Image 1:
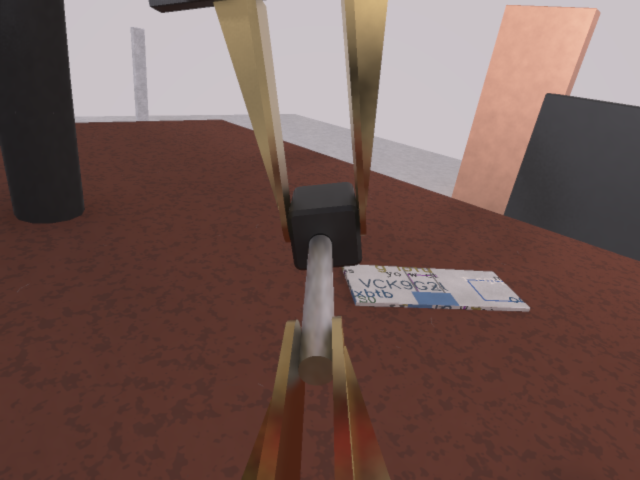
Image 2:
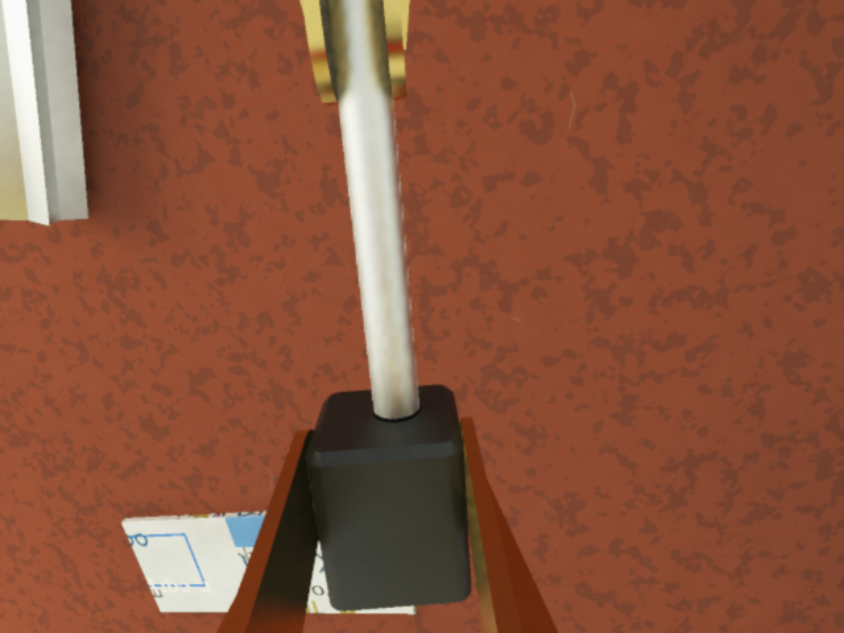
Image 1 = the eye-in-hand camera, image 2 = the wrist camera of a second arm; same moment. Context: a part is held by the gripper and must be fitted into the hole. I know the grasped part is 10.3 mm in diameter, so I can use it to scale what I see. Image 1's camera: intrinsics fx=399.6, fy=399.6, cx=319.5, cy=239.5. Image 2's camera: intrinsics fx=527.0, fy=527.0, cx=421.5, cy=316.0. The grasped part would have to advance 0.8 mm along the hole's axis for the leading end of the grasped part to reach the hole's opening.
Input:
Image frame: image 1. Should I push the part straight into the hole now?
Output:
Yes. It's lined up and straight, so push it straight in.
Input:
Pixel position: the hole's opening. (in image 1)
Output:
(320, 244)
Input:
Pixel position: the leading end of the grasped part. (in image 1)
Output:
(320, 245)
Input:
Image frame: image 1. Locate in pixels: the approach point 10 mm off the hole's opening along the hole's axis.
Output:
(320, 254)
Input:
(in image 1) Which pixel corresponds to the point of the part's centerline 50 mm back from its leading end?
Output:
(318, 307)
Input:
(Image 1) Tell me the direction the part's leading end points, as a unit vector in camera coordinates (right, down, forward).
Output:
[0.01, -0.41, 0.91]
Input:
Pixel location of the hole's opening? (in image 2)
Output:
(397, 410)
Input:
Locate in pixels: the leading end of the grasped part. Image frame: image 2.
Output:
(396, 407)
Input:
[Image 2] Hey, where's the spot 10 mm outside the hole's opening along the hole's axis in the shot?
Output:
(393, 369)
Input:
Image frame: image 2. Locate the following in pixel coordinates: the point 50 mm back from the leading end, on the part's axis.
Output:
(373, 177)
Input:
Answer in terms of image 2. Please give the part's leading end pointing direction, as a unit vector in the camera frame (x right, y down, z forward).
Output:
[0.07, 0.95, 0.32]
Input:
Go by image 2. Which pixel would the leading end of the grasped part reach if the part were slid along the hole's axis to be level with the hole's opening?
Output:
(397, 410)
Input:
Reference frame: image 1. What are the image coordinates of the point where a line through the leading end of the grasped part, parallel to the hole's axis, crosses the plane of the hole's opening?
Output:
(320, 244)
